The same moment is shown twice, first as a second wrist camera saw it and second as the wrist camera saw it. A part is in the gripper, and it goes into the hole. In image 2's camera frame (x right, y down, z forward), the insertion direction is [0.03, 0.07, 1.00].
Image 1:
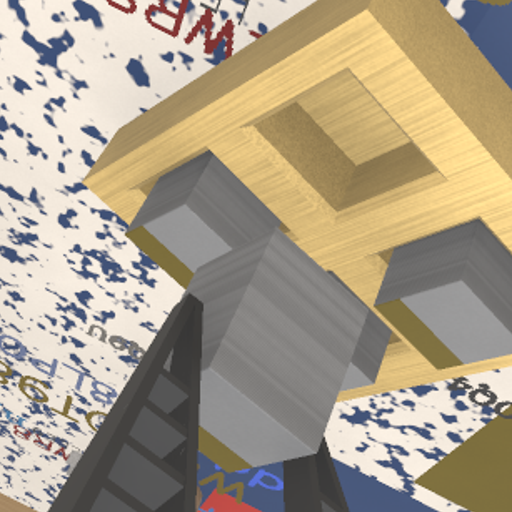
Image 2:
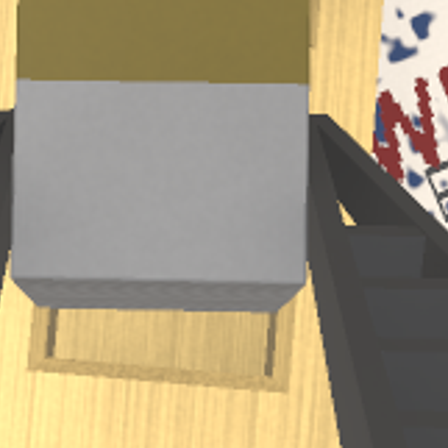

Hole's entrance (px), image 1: (339, 153)
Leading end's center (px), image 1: (281, 287)
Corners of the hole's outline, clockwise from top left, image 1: (249, 131), (346, 78), (435, 177), (334, 218)
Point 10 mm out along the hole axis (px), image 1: (325, 185)
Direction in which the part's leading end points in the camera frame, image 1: [0.36, -0.70, 0.61]
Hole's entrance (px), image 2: (168, 252)
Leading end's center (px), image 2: (159, 192)
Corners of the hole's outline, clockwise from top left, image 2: (64, 129), (292, 148), (273, 376), (44, 356)
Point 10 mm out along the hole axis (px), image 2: (169, 242)
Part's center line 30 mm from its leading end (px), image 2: (160, 137)
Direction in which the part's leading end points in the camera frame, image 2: [0.03, 0.07, 1.00]
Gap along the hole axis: 36.5 mm
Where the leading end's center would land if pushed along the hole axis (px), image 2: (158, 237)
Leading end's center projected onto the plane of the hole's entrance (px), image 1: (337, 161)
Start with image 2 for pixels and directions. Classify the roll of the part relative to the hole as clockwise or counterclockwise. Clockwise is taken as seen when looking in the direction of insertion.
Counterclockwise
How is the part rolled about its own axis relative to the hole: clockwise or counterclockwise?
Counterclockwise
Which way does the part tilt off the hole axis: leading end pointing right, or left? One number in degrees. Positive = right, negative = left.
0
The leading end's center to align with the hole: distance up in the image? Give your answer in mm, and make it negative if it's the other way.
-1.9
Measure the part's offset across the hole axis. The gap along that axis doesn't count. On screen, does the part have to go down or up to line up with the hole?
Down
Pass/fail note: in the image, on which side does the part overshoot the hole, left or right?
Left
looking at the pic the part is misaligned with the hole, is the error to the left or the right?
to the left
